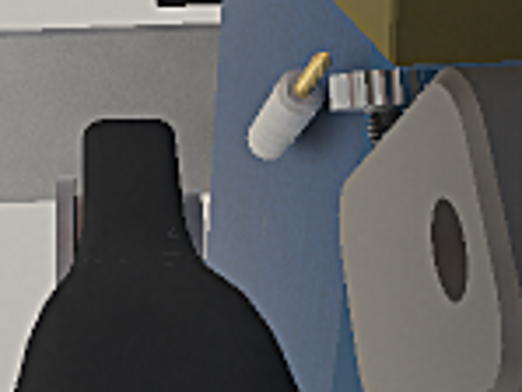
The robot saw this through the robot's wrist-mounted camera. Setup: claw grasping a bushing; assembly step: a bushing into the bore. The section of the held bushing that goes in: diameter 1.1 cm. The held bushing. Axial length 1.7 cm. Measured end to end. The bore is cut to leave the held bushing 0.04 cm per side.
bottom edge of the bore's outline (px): (455, 302)
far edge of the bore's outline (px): (432, 250)
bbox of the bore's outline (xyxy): [431, 198, 467, 302]
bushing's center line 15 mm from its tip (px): (72, 241)
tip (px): (201, 239)
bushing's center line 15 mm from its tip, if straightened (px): (72, 245)
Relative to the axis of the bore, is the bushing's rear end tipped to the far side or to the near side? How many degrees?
far side, 2°
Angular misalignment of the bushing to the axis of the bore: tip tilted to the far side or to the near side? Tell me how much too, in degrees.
near side, 2°
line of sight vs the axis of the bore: 71°
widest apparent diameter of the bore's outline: 106 px
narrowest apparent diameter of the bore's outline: 33 px
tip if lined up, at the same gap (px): (203, 261)
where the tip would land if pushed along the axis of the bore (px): (442, 228)
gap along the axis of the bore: 28.6 mm
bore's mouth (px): (448, 249)
